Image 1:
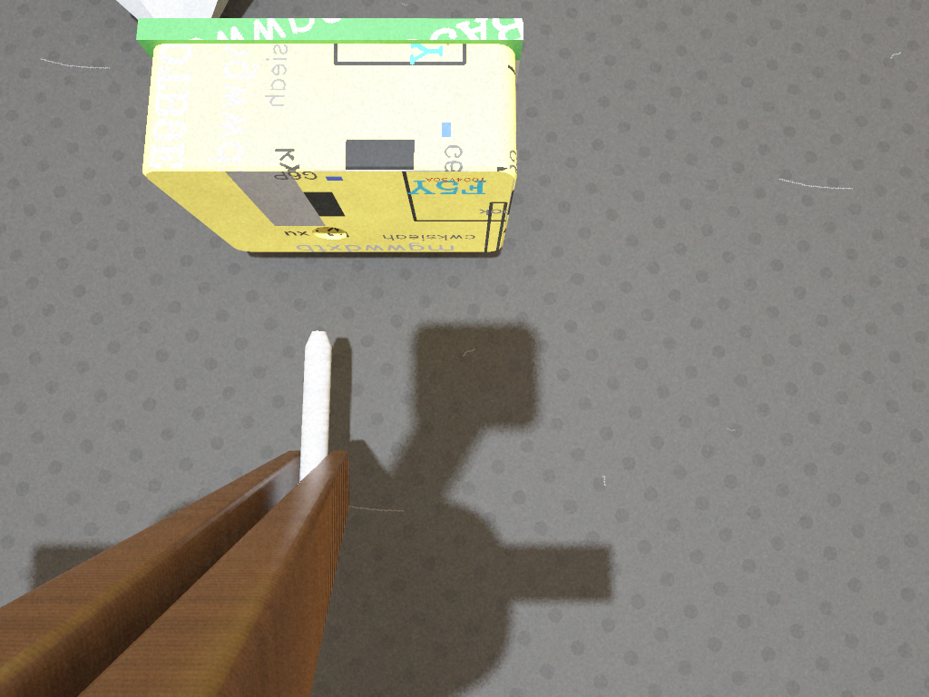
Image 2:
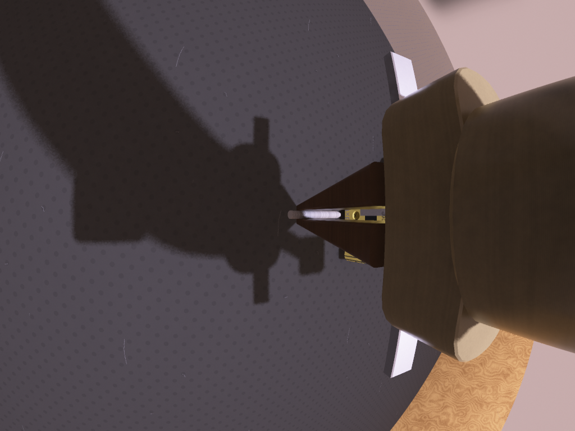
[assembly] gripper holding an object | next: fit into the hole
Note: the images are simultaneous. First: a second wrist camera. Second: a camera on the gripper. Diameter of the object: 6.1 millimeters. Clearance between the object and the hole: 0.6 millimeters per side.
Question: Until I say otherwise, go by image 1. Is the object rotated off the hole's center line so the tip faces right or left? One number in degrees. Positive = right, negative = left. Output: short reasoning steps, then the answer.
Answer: Tip at (319, 332)
20 mm back along its center line: (315, 418)
If it were straight, that would be at (315, 417)
The difference has a component of 0.2 px right
At about 4.5 px/mm, that's 0.2 / 4.5 = 0.0 mm
Its tail end leans asin(0.0 / 20) = 0° that way
Final answer: 0
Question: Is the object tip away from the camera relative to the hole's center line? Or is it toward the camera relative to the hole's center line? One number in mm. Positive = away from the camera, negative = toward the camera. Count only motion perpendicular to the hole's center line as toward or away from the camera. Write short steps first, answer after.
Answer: Image 1: tip at (319, 332), hole at (330, 233)
Image 2: tip at (339, 214), hole at (356, 215)
Let g be the gap along the axis, d the offset away from image 1's camera, and s the offset to the right in image 1
s ≈ -1.6 mm
In image 1 it looks 23.0 mm out along the axis: 0.94 g + 0.34 d = 23.0
In image 2 it looks 14.1 mm out along the axis: 0.65 g + 0.73 d + 0.19 s = 14.1
Solving: g = 25.6 mm, d = -3.0 mm
Final answer: -3.0
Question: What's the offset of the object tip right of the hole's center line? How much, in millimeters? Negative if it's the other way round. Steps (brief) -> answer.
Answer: Tip at (319, 332), hole at (330, 233)
Gap along the axis ≈ 25.5 mm
Pushed straight in, it lands at (323, 228)
Its miss has a component of 6.9 px left
Scale that way ≈ 4.22 px/mm
Offset = 6.9 / 4.22 = 1.6 mm
Final answer: -1.6
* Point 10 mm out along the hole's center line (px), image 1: (328, 272)
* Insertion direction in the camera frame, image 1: [0.00, -0.99, 0.15]
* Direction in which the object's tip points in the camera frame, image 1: [0.00, -0.99, 0.14]
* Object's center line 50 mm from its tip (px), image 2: (290, 214)
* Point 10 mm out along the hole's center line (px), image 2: (348, 215)
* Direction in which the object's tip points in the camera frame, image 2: [0.85, 0.00, 0.53]
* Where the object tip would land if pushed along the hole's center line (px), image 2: (358, 214)
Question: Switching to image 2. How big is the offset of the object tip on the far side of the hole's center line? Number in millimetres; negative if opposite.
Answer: -3.5
